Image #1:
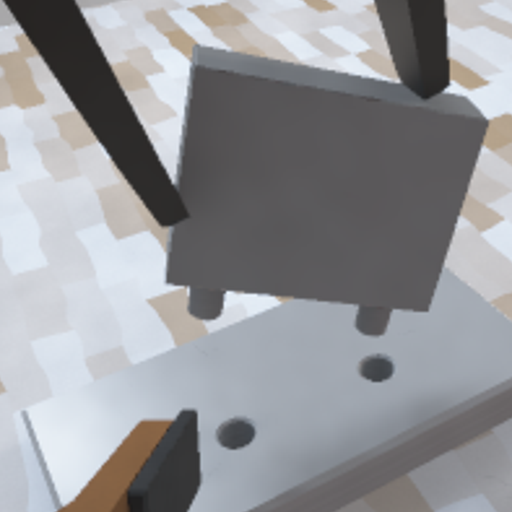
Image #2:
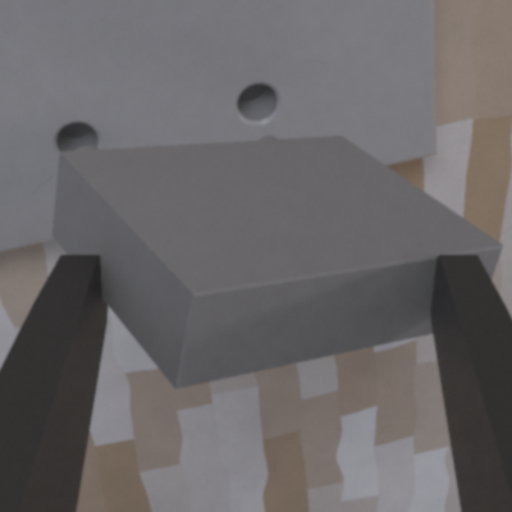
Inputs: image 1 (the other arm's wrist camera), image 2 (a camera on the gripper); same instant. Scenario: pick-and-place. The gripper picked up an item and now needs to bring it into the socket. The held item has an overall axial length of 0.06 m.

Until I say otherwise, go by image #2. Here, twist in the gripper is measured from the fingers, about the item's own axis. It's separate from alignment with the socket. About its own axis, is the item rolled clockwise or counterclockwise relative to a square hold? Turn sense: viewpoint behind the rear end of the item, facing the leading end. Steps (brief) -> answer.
Across its leading end, its midline runs from (176, 175) to (182, 139)
Square in the fingers, that would run from (180, 174) to (178, 140)
So it's rolled about 13° clockwise
Answer: clockwise

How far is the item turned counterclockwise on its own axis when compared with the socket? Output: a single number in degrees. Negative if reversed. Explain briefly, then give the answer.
Across its leading end, its midline runs from (176, 175) to (182, 139)
Matched to the socket, that would run from (182, 174) to (175, 141)
So it's rolled about 20° clockwise
Answer: -20

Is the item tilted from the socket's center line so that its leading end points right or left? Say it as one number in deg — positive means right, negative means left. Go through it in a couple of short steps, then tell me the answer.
Leading end at (179, 157)
50 mm back along its center line: (320, 282)
If it were straight, that would be at (222, 312)
The difference has a component of 103.5 px right
At about 6.14 px/mm, that's 103.5 / 6.14 = 16.9 mm
Its rear end leans asin(16.9 / 50) = 20° that way, so its leading end points left
Answer: -20

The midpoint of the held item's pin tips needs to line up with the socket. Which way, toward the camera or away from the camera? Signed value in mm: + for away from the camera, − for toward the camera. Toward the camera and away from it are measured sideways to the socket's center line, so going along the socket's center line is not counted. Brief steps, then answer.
Image #2: leading end at (179, 157), socket at (168, 123)
Image #1: leading end at (289, 321), socket at (309, 399)
Let g be the gap along the axis, d the offset away from image #2's camera, and s the offset to the right in image #2
s ≈ 0.2 mm
In image #2 it looks 7.1 mm out along the axis: 0.48 g + 0.88 d = 7.1
In image #1 it looks 19.5 mm out along the axis: 0.71 g - 0.64 d + 0.29 s = 19.5
Solving: g = 23.2 mm, d = -4.6 mm
Answer: 4.6

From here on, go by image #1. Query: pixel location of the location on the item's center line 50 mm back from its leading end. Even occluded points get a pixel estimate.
(333, 125)

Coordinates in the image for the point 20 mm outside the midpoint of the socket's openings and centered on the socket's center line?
(300, 341)

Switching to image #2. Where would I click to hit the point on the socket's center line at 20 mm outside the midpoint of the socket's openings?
(181, 168)

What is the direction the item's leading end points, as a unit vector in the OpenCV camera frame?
[-0.53, -0.49, 0.69]

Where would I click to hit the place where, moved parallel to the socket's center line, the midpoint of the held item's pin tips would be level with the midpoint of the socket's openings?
(164, 105)

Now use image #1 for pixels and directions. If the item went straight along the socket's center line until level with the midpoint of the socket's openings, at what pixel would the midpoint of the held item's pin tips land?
(300, 389)

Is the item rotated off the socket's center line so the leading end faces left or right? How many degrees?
left, 19 deg

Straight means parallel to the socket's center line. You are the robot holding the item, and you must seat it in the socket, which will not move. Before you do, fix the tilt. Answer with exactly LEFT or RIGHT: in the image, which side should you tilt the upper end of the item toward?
LEFT
